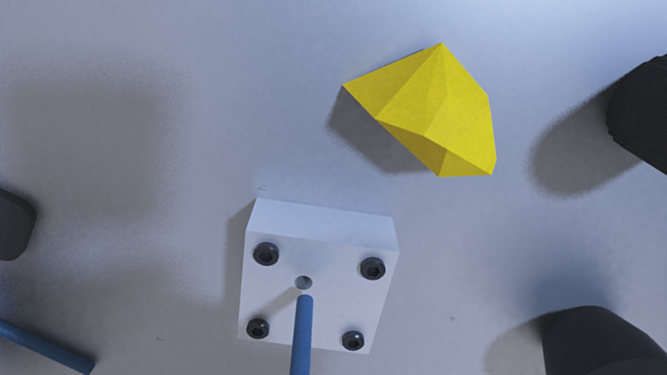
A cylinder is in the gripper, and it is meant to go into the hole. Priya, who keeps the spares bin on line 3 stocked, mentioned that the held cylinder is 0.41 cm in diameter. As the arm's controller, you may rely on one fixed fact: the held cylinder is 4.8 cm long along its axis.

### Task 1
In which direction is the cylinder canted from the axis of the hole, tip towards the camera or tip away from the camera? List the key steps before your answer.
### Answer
Tip at [305, 300]
10 mm back along its center line: [302, 334]
If it were straight, that would be at [302, 333]
The difference has a component of 0.9 px away from the camera
At about 3.23 px/mm, that's 0.9 / 3.23 = 0.3 mm
Its tail end leans asin(0.3 / 10) = 2° that way, so its tip points towards the camera
Final answer: Towards

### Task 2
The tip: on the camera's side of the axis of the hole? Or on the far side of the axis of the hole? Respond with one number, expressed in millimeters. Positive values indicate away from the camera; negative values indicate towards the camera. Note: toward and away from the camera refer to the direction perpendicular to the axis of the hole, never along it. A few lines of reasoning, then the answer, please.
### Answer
Tip at [305, 300], hole at [303, 282]
Gap along the axis ≈ 5.6 mm
Pushed straight in, it lands at [306, 284]
Its miss has a component of 1.4 px away from the camera
Scale that way ≈ 3.03 px/mm
Offset = 1.4 / 3.03 = 0.5 mm
Final answer: 0.5

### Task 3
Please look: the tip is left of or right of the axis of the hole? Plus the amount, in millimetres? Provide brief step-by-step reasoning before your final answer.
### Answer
Tip at [305, 300], hole at [303, 282]
Gap along the axis ≈ 5.6 mm
Pushed straight in, it lands at [306, 284]
Its miss has a component of 3.4 px right
Scale that way ≈ 3.96 px/mm
Offset = 3.4 / 3.96 = 0.9 mm
Final answer: Right, 0.9 mm
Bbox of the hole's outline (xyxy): [294, 275, 312, 289]
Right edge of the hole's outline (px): [312, 283]
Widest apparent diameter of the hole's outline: 18 px
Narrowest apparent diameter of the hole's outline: 14 px
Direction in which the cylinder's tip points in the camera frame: [0.00, -0.50, 0.87]
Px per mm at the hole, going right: 4.0
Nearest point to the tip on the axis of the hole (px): [301, 298]
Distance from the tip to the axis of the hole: 1.0 mm
